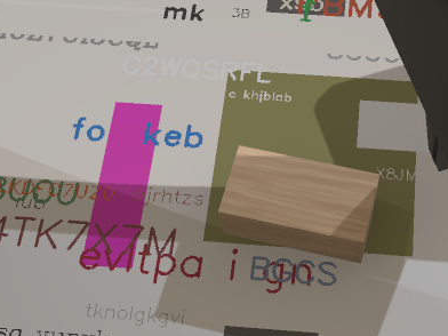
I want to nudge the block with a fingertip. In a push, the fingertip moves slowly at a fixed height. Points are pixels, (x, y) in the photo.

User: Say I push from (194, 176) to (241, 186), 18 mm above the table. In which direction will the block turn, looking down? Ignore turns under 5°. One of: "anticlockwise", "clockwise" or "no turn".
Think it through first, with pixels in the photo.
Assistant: In the photo, it goes mostly right.
The center of mass is at (300, 204). Projected to the push's height, it's at (299, 199).
The push's line passes through the center of mass.
Pushing right, through the center of mass, slides it with almost no turn.
Answer: no turn
